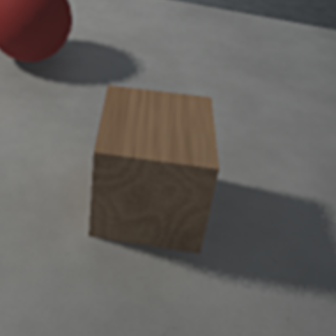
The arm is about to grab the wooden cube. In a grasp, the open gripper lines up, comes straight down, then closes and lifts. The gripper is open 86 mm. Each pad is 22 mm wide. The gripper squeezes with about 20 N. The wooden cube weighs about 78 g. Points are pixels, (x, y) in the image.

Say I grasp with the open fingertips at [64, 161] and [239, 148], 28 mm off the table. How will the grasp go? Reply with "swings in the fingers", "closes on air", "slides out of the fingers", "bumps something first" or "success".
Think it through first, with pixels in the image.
Way in: clear.
The fingers overlap it by 22 mm from their tips.
Width at the pads: 59 mm
Once gripped, the pads press on it about 10° from head-on.
Weight: about 78 g
Center of mass: [151, 165], 4 mm horizontally from the middle of where it's gripped
The pads can hold that.
Answer: success
